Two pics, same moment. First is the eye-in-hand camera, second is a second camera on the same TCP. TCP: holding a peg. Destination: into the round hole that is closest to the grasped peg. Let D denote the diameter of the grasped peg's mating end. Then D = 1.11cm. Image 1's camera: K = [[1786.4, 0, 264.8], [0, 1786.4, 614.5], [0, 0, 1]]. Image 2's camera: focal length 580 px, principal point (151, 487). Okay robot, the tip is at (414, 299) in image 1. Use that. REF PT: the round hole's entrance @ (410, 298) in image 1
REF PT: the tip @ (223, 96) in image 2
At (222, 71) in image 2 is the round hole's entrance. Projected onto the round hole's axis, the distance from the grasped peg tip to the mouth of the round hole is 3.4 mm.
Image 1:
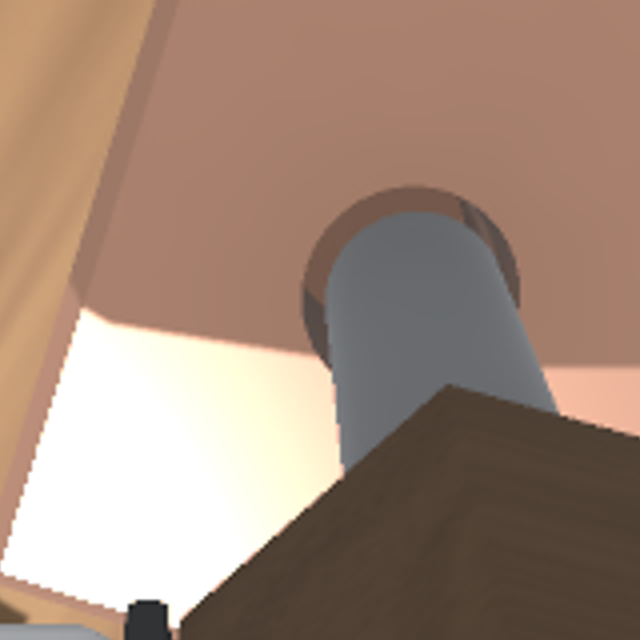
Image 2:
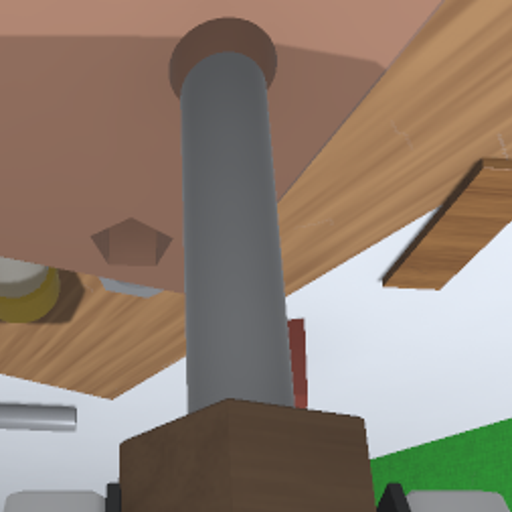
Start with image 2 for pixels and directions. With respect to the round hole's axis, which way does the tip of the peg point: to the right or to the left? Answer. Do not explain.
left
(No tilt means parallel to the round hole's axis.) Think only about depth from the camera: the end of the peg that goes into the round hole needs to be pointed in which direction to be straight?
Toward the camera
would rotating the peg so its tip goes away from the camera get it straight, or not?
no
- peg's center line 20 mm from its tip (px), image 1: (442, 413)
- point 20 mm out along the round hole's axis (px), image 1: (445, 361)
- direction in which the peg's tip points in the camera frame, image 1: [0.00, -0.45, 0.89]
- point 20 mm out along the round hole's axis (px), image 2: (223, 206)
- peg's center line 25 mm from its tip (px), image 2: (231, 253)
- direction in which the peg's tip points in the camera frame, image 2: [0.00, -0.95, 0.33]
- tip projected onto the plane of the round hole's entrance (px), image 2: (222, 74)
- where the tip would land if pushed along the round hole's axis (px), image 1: (409, 290)
